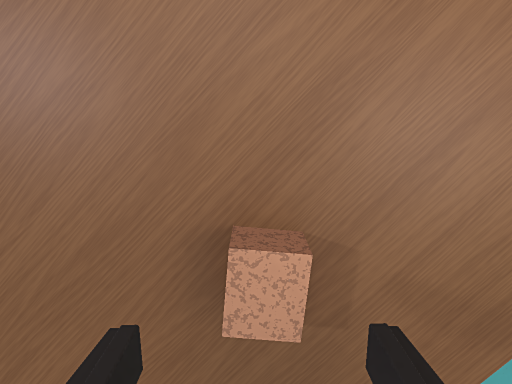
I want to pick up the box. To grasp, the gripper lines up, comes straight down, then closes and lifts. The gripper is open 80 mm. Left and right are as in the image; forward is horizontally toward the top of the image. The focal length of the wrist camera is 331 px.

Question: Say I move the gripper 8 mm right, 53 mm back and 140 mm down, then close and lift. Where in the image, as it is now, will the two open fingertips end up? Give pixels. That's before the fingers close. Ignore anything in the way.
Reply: (214, 287) and (313, 287)

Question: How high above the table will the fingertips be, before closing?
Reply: 14 mm

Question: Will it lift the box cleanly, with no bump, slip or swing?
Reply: Yes.

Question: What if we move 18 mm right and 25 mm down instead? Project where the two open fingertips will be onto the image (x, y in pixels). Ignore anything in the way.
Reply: (203, 307) and (389, 306)

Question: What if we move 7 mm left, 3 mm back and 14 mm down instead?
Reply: (135, 331) and (336, 330)

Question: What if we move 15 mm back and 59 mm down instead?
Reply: (180, 297) and (328, 296)

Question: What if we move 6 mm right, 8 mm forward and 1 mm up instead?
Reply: (156, 329) and (387, 327)

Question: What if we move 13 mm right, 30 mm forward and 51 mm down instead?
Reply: (199, 222) and (363, 221)

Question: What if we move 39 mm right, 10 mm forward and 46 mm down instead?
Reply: (252, 264) and (416, 263)

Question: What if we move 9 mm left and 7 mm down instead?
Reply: (122, 335) and (336, 334)
